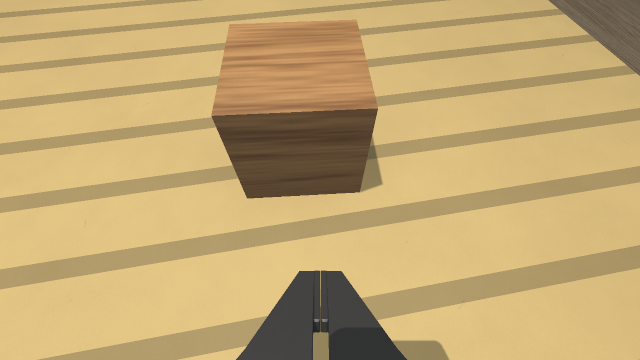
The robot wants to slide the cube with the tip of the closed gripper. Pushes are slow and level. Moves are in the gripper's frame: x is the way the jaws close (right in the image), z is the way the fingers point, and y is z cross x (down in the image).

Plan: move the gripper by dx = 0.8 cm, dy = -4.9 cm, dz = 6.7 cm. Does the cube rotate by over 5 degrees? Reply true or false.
true

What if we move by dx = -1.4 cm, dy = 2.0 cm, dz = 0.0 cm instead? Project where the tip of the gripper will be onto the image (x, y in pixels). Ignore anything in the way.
[282, 319]

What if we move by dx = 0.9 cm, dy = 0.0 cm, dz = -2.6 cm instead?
[355, 341]
